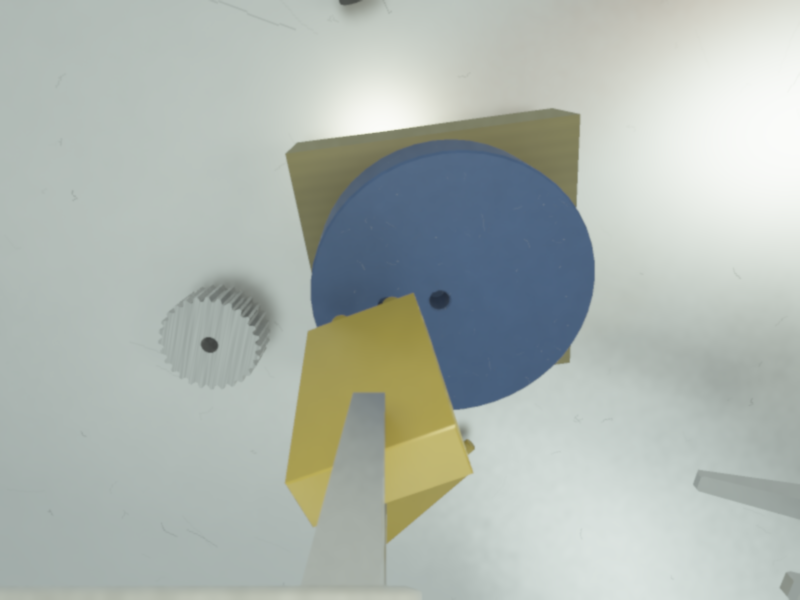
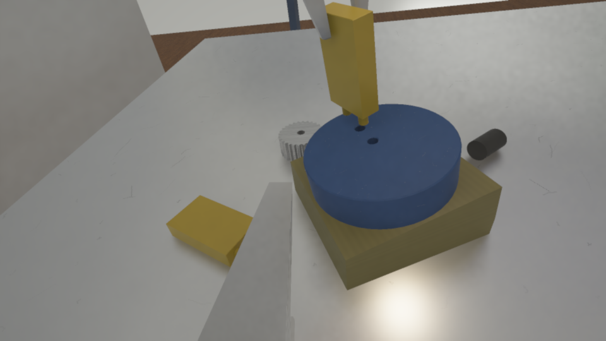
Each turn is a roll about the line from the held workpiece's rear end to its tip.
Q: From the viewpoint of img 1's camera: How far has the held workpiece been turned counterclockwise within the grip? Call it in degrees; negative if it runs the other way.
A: +19.0
